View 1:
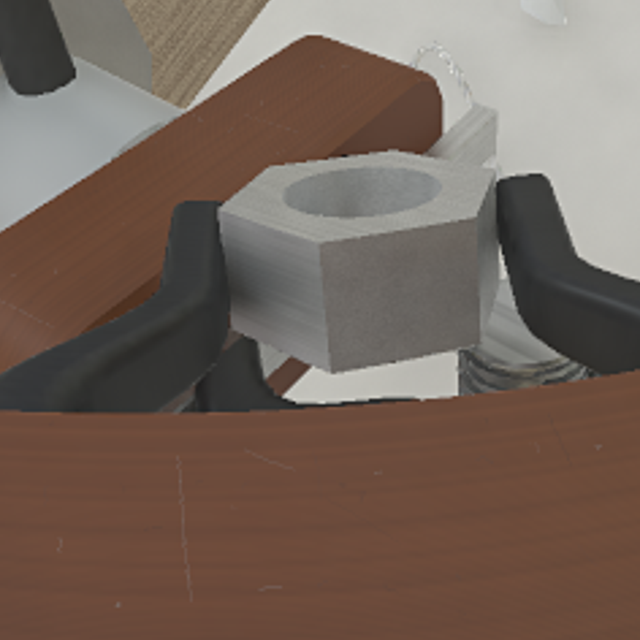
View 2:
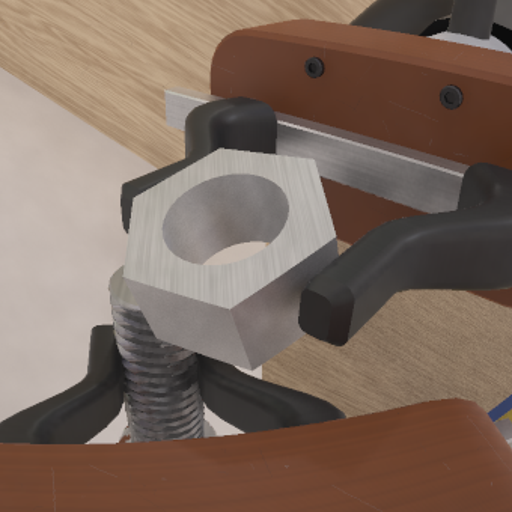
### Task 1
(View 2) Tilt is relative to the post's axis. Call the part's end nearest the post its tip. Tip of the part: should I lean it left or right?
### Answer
Left.

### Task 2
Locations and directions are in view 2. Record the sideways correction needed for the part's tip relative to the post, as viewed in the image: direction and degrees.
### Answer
Left, 14°

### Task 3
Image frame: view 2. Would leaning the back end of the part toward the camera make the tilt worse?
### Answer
Yes

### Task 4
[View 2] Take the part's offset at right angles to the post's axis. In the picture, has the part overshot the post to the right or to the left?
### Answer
It has overshot to the right.

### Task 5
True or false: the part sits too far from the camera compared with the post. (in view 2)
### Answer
False
